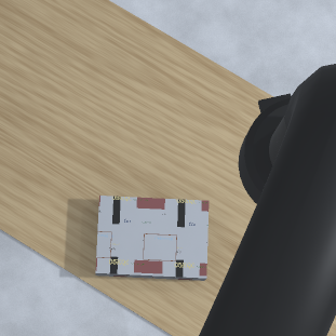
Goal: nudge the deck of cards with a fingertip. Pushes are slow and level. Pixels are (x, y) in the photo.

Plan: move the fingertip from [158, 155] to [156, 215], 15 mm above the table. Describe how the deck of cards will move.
It slides along with almost no turn.
